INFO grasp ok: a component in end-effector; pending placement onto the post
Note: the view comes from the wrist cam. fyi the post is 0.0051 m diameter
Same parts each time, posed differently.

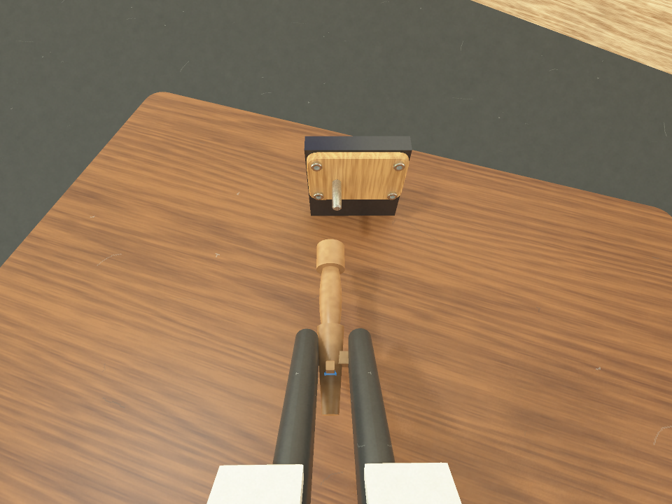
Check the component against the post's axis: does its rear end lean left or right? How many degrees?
0°
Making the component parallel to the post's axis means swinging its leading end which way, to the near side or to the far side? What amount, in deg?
1° to the near side
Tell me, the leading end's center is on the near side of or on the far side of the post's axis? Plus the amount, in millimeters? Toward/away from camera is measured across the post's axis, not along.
3.1 mm to the near side
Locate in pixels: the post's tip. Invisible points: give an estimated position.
(337, 208)
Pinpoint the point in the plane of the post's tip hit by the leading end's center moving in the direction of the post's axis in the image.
(330, 205)
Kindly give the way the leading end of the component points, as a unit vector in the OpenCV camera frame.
[-0.01, -0.87, 0.49]

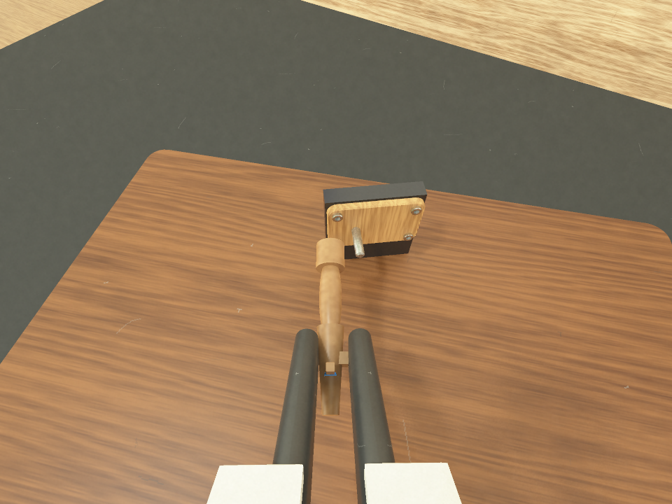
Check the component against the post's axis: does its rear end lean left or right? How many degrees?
6° left
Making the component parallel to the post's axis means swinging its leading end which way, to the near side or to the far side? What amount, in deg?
4° to the far side
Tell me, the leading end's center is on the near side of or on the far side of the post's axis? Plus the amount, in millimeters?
22.0 mm to the near side
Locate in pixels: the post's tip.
(360, 256)
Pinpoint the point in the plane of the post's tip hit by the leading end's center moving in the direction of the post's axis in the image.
(329, 237)
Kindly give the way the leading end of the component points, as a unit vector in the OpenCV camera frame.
[-0.01, -0.88, 0.47]

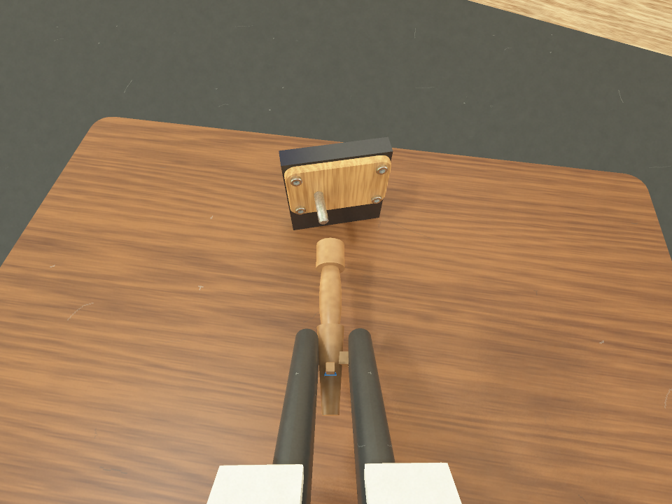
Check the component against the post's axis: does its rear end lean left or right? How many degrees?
10° left
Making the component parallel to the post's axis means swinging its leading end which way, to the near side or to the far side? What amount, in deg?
1° to the near side
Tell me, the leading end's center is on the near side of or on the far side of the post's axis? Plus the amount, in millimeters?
0.1 mm to the far side
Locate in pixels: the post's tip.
(323, 222)
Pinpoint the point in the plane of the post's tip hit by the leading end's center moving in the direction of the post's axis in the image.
(326, 222)
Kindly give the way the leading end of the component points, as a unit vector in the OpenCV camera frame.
[-0.01, -0.88, 0.47]

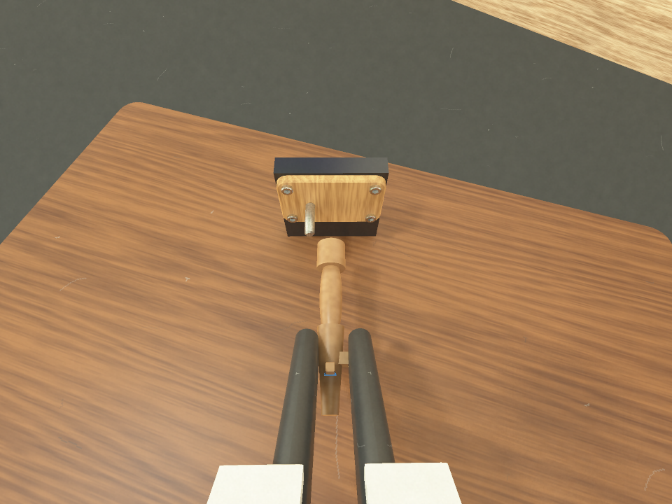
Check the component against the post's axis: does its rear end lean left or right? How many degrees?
0°
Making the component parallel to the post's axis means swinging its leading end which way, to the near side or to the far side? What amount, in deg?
0°
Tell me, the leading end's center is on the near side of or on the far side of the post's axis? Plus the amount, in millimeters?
1.9 mm to the near side
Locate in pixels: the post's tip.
(309, 234)
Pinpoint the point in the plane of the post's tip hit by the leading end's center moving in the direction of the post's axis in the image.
(331, 233)
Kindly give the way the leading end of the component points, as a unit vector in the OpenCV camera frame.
[0.00, -0.88, 0.47]
